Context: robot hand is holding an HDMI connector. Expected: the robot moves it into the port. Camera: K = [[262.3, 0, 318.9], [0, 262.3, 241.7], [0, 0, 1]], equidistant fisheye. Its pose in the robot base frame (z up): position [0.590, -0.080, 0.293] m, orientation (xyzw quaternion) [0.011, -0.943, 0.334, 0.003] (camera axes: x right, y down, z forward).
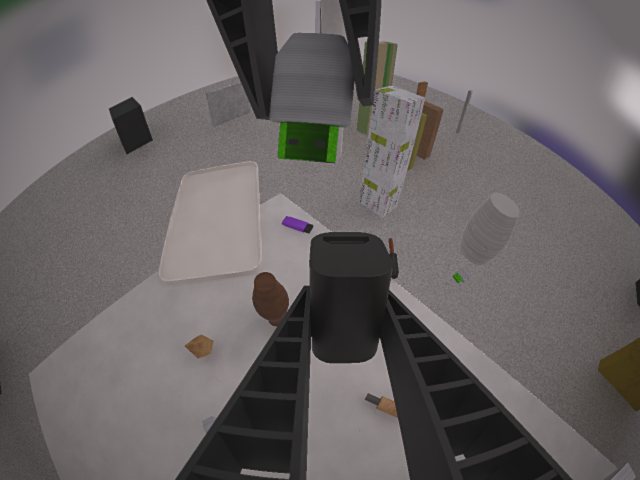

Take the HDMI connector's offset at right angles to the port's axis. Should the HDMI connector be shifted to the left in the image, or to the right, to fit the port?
It should be shifted to the right.
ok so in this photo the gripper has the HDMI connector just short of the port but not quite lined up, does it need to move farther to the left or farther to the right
farther to the right
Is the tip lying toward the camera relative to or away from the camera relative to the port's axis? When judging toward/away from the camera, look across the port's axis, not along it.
toward
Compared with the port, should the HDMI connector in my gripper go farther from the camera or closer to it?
It should go farther from the camera.
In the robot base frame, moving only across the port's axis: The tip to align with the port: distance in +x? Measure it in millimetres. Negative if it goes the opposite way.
-11.5
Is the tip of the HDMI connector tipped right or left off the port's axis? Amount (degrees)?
5.1° left
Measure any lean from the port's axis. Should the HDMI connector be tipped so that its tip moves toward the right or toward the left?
Its tip should move toward the right.
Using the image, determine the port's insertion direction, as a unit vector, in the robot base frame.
[-0.02, 0.42, -0.91]
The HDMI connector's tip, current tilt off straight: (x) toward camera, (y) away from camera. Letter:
x
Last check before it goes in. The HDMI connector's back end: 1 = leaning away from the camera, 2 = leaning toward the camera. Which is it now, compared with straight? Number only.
1
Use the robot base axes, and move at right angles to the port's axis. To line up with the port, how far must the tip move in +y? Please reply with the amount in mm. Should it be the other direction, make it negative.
-10.2
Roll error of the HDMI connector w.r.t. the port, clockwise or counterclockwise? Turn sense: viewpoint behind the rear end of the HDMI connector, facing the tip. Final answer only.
clockwise
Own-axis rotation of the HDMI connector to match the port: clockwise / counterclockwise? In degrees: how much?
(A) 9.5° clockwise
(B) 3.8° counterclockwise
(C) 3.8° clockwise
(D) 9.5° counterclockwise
B
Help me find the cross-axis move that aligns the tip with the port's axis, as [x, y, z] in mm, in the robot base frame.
[-11.5, -10.2, -4.4]
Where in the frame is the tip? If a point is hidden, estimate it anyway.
(306,160)
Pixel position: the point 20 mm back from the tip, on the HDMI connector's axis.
(313,79)
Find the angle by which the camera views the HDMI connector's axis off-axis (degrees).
87.2
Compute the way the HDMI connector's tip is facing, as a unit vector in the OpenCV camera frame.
[-0.09, 0.93, 0.35]
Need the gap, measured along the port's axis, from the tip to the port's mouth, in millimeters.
26.4
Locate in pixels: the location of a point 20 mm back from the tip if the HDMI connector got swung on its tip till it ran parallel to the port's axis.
(305,77)
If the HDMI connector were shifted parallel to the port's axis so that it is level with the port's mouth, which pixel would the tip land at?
(308,257)
